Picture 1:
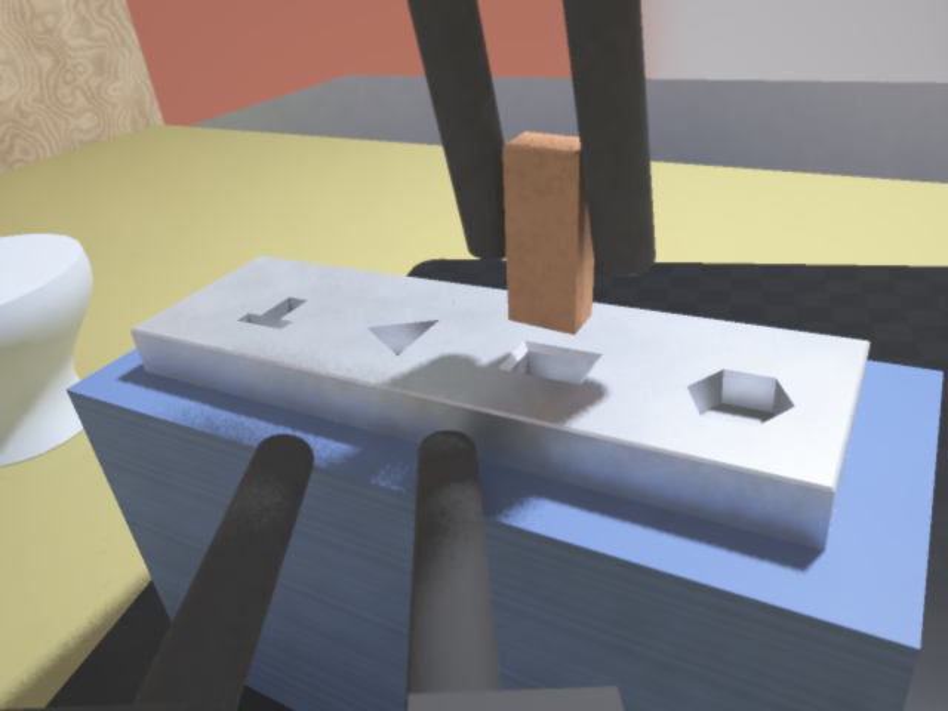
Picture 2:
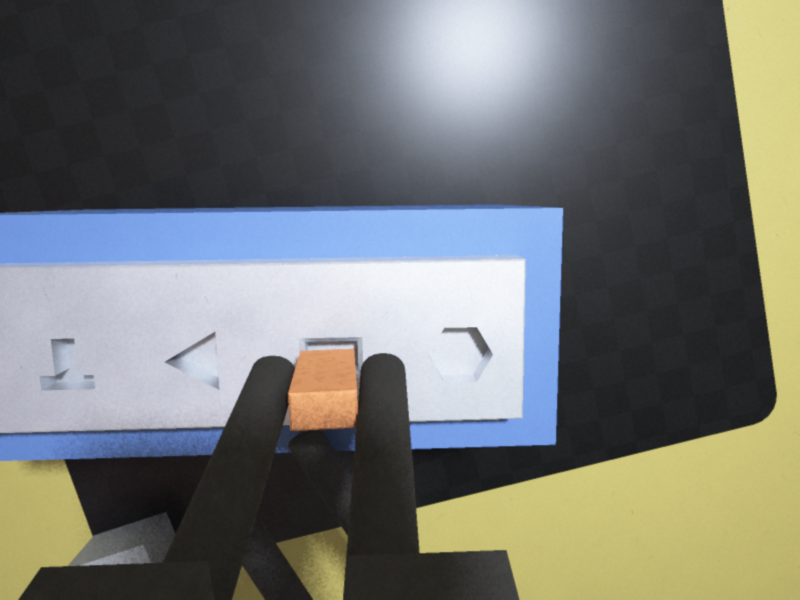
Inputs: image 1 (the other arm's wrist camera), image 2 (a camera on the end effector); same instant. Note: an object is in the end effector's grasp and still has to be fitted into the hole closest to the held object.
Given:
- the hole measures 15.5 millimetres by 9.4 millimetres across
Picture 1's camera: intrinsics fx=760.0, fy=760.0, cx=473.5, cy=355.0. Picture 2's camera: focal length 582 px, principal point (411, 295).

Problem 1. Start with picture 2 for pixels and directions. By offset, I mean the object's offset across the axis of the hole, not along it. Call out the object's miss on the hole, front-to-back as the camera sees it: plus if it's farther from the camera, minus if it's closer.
-1 mm
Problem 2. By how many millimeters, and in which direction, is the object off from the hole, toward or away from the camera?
1 mm toward the camera
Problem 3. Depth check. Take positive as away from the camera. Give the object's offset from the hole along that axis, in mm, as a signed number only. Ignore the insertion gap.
-1
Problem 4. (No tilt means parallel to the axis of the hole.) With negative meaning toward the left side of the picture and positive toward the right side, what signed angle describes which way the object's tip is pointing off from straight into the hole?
-3.8°
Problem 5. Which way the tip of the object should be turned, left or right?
It should be turned to the right.
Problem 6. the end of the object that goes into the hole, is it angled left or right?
left
